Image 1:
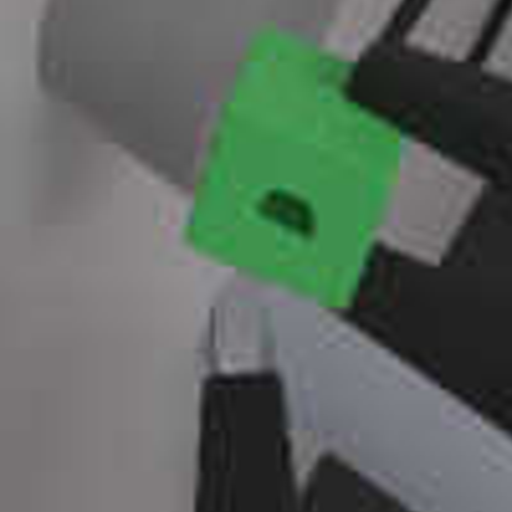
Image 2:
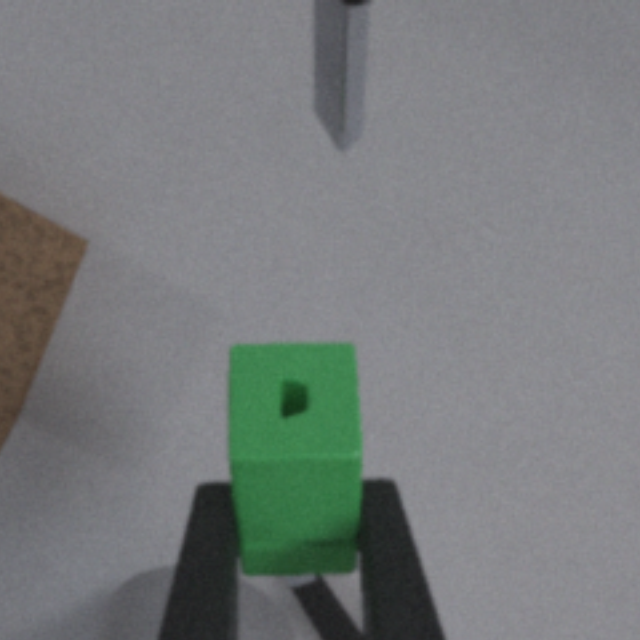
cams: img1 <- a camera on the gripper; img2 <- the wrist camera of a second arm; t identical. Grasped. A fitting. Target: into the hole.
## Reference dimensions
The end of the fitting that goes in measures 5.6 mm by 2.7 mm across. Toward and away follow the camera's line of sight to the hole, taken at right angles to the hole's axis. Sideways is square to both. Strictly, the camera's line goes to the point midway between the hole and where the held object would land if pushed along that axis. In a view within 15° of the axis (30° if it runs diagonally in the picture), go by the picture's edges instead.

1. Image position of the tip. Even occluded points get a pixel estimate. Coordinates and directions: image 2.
[340, 128]
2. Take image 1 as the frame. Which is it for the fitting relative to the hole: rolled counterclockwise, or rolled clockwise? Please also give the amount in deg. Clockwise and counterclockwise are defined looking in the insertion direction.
24 degrees counterclockwise
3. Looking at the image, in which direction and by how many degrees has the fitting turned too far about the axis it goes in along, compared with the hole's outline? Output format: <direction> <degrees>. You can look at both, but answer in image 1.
counterclockwise 24
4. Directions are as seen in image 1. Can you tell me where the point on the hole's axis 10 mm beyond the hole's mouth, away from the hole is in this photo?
[272, 255]
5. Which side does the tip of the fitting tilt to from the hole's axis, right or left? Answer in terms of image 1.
left
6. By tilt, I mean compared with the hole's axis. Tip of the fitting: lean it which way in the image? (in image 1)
Right
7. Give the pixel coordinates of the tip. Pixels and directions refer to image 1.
[239, 302]
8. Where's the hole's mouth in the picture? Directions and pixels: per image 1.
[286, 212]
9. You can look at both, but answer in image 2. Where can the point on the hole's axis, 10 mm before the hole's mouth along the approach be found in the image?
[291, 327]
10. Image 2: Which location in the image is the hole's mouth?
[293, 396]
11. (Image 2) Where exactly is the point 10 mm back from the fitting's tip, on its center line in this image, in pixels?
[343, 24]
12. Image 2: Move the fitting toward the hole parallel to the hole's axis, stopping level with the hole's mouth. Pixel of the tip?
[335, 386]
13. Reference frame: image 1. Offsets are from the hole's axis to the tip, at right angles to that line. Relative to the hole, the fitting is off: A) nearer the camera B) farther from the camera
A
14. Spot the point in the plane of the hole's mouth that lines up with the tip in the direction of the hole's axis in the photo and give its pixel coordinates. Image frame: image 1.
[289, 160]
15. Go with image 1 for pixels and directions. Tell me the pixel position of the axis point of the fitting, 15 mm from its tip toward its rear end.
[243, 395]
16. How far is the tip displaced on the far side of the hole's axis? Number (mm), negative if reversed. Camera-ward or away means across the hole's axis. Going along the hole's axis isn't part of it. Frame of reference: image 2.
1.5
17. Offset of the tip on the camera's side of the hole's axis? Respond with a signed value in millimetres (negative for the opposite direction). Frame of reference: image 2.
-1.5
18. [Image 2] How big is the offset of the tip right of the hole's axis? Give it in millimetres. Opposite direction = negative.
4.7
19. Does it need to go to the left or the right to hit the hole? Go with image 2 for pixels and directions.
left
